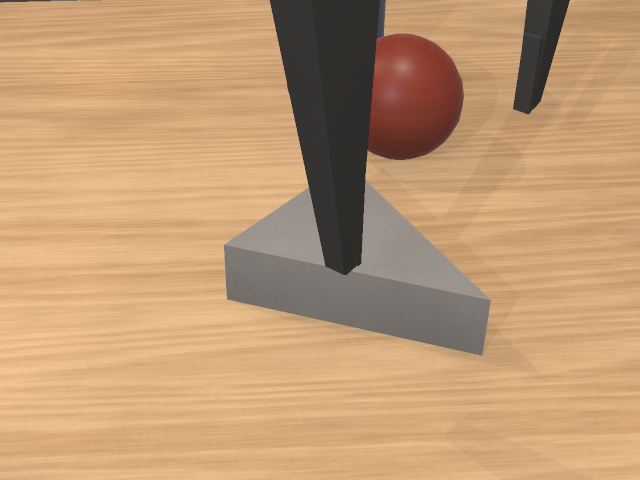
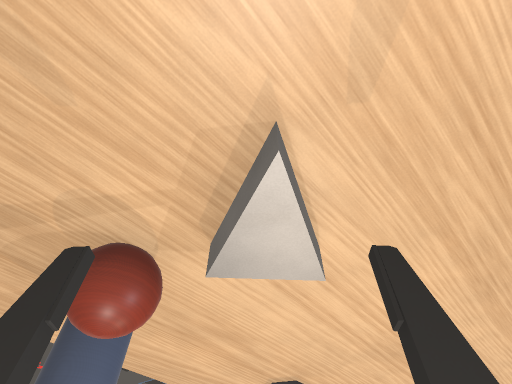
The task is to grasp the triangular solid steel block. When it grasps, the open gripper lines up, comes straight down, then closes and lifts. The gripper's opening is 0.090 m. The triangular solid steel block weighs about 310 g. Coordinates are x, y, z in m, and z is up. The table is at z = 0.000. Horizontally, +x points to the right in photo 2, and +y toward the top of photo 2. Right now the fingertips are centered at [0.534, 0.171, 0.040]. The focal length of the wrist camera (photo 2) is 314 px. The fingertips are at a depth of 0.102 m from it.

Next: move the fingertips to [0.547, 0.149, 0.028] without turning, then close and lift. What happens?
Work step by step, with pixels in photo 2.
Open fingertips: [158, 262] and [383, 261]
Their height above the table: 0.028 m
Way in: clear.
Between the pads: nothing. They close 0.008 m short of it.
Answer: The fingers miss it, and close on air.
